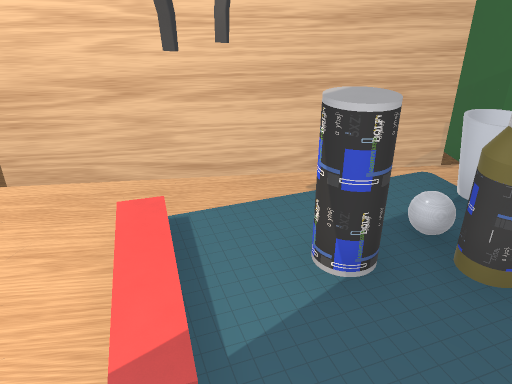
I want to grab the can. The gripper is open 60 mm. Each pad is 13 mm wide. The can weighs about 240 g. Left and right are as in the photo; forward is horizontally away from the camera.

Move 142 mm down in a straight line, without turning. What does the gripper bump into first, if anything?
Nothing
